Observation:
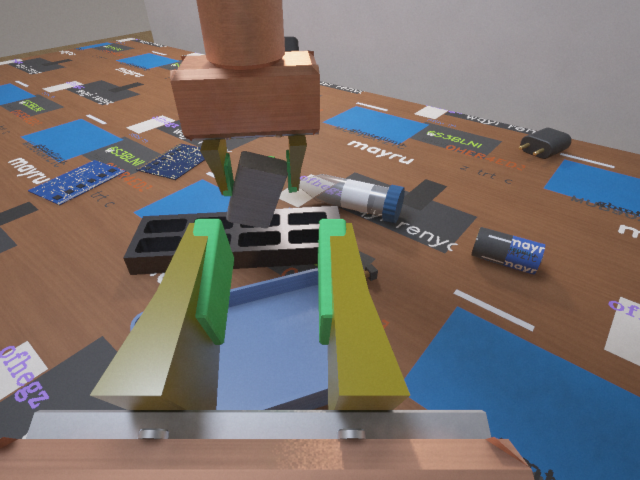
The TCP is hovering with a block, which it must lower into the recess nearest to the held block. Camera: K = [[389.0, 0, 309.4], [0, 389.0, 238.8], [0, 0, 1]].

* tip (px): (248, 217)
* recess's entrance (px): (259, 238)
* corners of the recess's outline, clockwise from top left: (239, 232), (280, 230), (280, 244), (237, 247)
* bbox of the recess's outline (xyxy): [237, 230, 280, 247]
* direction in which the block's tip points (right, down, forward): [-0.32, 0.65, 0.70]
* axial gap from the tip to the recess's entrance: 21.3 mm
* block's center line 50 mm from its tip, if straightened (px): (240, 162)
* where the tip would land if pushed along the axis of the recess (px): (251, 237)
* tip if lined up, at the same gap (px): (257, 218)
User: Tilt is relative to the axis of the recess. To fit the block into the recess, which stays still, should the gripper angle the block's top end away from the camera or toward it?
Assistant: Angle the top end 12.7 degrees away from the camera.
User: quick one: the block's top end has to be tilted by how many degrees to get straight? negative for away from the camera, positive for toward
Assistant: -12.7°
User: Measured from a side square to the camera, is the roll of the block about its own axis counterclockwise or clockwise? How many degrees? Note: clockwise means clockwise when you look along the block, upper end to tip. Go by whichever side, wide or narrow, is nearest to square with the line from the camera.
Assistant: counterclockwise, 8.6°
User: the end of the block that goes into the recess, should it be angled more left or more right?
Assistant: right
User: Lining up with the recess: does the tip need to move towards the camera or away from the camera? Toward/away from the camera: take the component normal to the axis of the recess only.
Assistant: towards
